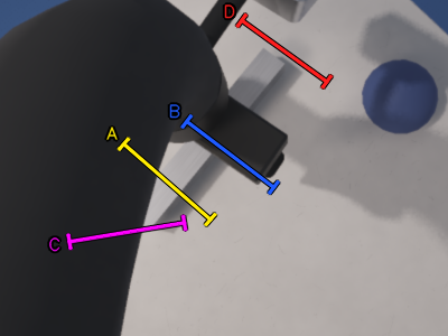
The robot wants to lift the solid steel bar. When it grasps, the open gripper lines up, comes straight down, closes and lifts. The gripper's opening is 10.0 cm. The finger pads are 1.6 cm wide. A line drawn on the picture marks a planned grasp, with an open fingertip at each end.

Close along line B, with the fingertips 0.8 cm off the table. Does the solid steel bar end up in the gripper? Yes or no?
Yes
